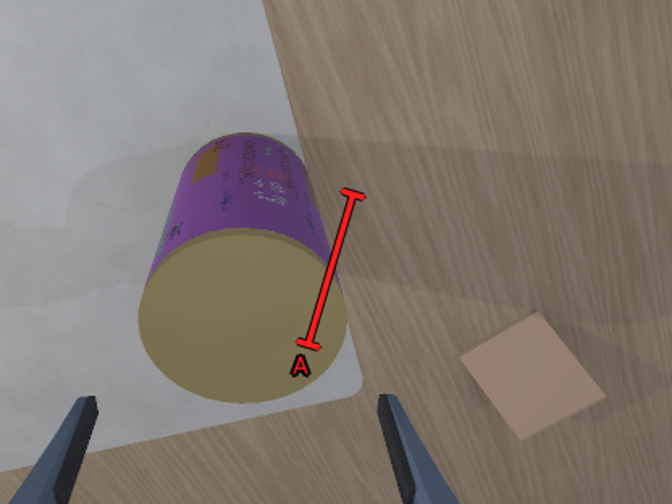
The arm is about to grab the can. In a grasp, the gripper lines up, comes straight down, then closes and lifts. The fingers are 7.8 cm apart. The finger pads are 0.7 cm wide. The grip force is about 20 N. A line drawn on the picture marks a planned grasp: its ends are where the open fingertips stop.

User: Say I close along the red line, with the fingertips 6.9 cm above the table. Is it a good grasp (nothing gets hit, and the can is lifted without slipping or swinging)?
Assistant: No
